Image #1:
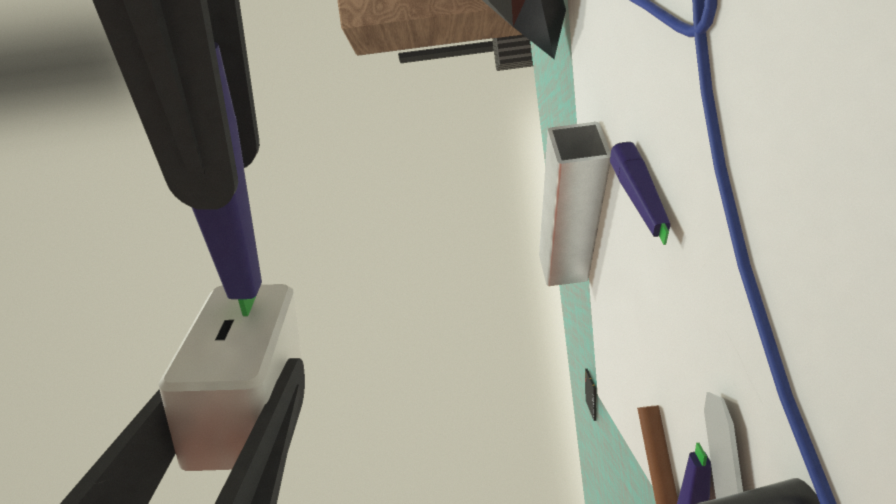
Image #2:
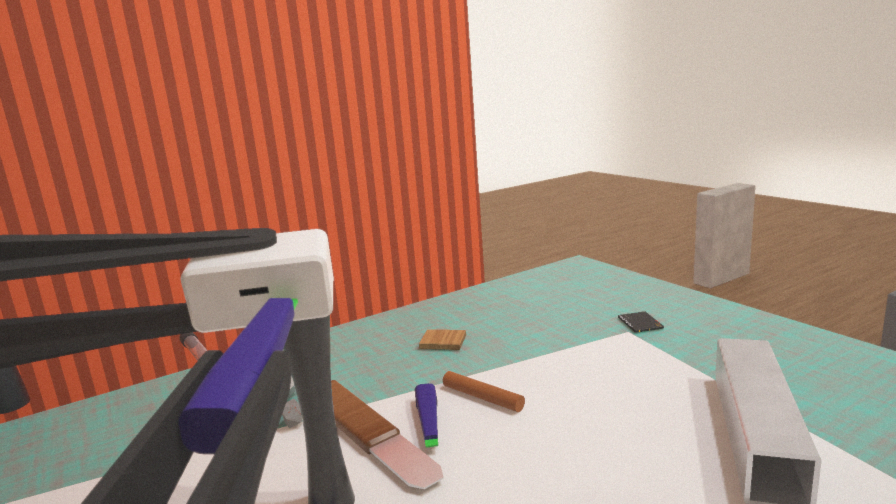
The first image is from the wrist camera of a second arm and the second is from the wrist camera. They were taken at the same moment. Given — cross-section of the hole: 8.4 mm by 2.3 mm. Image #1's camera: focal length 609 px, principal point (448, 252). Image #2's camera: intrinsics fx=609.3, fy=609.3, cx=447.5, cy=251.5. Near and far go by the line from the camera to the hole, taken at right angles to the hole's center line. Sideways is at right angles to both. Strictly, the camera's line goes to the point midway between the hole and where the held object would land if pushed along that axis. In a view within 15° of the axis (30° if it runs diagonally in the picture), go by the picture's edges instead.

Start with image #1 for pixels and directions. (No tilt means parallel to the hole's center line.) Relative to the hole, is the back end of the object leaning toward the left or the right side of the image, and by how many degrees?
Toward the left side, 5 degrees
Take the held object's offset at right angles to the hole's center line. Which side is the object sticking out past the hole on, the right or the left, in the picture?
right
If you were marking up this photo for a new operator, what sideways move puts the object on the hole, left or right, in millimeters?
Left, 6.3 mm
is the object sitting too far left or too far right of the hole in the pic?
too far right
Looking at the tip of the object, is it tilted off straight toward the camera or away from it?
Away
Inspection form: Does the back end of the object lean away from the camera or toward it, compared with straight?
The back end leans 8° toward the camera.
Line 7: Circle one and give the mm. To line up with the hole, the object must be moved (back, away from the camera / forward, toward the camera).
Forward, toward the camera, 7.0 mm
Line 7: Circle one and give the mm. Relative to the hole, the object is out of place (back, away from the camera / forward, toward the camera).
Back, away from the camera, 7.0 mm
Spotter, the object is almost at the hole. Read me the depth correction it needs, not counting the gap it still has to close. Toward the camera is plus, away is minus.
+7.0 mm
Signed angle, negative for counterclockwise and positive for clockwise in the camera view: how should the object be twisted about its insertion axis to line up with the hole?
-4°
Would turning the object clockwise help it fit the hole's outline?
No.
